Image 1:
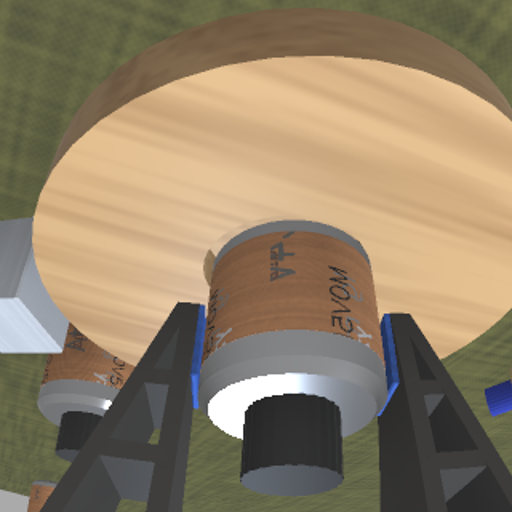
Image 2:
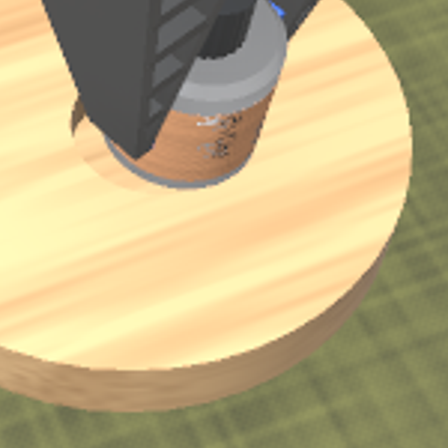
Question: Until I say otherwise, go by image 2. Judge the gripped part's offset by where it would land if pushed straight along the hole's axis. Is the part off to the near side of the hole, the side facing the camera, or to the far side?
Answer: near
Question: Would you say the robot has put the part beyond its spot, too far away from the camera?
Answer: No
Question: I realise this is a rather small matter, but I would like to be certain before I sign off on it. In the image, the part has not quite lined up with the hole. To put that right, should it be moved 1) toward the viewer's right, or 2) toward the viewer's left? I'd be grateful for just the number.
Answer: 2
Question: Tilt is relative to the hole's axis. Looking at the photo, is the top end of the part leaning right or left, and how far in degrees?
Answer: Right, 5°
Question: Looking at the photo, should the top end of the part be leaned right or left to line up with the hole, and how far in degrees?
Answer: Left, 5°
